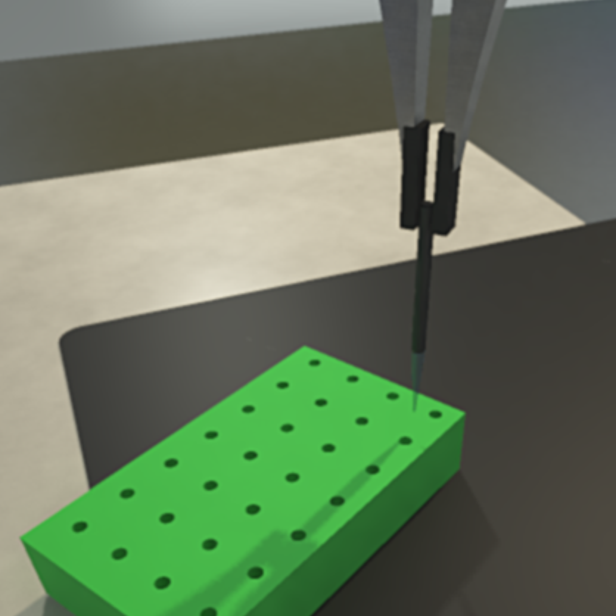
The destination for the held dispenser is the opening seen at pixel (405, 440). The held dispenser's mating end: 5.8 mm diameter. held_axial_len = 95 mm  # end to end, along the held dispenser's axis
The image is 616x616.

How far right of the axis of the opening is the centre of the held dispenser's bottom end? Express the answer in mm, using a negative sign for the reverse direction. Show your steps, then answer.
Tip at (414, 411), opening at (405, 440)
Gap along the axis ≈ 9.6 mm
Pushed straight in, it lands at (413, 428)
Its miss has a component of 7.6 px right
Scale that way ≈ 2.14 px/mm
Offset = 7.6 / 2.14 = 3.6 mm
=> 3.6
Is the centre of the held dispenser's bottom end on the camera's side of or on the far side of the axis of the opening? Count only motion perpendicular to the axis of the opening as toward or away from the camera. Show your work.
Tip at (414, 411), opening at (405, 440)
Gap along the axis ≈ 9.6 mm
Pushed straight in, it lands at (413, 428)
Its miss has a component of 12.9 px away from the camera
Scale that way ≈ 1.33 px/mm
Offset = 12.9 / 1.33 = 9.7 mm
=> Far side
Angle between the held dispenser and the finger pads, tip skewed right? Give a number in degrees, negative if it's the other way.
0
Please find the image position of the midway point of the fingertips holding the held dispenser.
(427, 228)
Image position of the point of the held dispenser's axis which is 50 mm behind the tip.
(420, 312)
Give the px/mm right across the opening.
2.2
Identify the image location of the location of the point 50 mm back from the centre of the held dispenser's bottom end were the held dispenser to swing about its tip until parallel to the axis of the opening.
(418, 314)
